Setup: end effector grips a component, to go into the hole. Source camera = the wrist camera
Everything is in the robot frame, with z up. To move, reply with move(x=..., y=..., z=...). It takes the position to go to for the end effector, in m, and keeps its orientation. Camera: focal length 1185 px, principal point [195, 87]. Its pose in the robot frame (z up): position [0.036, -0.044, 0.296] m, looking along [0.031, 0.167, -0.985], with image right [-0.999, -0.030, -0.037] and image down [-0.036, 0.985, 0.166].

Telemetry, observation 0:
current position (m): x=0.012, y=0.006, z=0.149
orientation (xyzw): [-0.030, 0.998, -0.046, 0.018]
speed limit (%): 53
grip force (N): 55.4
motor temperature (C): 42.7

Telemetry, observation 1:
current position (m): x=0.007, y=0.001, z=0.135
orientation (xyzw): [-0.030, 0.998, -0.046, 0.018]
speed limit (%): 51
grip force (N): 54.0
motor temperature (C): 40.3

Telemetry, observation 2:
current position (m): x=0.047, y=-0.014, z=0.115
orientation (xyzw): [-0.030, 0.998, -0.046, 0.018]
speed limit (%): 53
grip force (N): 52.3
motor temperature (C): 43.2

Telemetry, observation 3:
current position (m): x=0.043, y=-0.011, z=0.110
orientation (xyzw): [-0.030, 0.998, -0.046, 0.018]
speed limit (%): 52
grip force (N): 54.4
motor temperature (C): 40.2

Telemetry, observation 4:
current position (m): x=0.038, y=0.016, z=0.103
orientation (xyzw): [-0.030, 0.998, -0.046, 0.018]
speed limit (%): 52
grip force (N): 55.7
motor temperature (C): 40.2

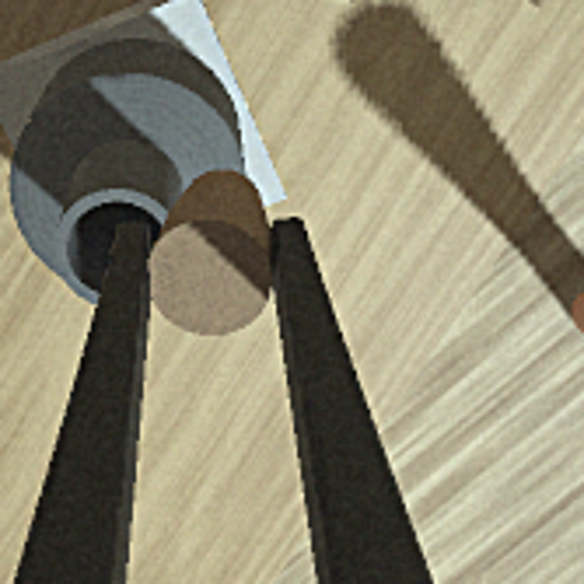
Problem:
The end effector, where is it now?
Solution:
x=0.038, y=0.016, z=0.103
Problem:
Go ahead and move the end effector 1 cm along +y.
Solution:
move(x=0.038, y=0.026, z=0.103)
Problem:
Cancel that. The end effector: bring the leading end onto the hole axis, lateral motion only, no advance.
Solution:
move(x=0.058, y=0.028, z=0.103)
